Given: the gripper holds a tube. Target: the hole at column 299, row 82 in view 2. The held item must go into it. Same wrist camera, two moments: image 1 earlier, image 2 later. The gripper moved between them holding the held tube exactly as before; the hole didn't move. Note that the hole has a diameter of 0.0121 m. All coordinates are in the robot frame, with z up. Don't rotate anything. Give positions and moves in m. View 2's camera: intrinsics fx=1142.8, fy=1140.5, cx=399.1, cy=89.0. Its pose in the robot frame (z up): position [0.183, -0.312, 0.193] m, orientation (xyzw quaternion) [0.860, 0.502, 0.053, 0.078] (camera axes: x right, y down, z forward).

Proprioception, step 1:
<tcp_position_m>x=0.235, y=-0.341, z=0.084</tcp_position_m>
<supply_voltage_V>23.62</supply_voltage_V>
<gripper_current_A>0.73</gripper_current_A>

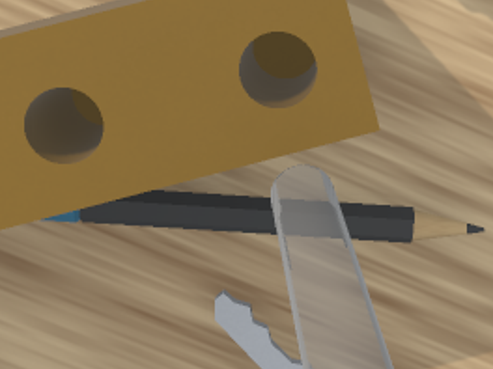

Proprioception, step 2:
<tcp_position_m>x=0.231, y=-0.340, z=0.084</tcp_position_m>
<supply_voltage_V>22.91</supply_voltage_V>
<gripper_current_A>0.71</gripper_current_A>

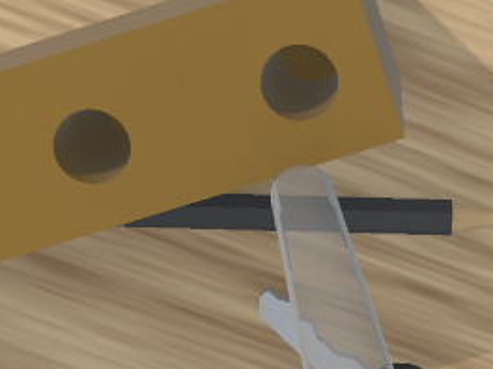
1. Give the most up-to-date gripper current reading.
0.71 A
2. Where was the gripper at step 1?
x=0.235, y=-0.341, z=0.084
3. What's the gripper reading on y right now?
-0.340
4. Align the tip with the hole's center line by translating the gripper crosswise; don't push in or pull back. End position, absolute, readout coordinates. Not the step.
x=0.216, y=-0.332, z=0.084
